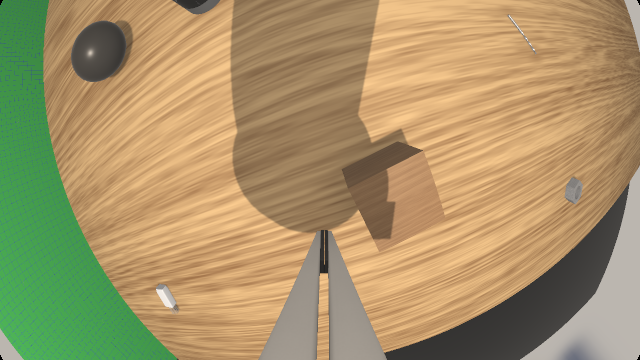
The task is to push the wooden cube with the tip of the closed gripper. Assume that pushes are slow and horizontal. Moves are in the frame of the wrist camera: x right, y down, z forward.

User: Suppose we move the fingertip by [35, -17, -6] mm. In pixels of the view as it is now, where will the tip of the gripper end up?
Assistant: [376, 212]

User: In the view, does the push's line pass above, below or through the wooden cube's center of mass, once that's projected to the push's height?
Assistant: Through it

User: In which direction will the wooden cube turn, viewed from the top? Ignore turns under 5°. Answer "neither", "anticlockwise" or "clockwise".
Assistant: neither
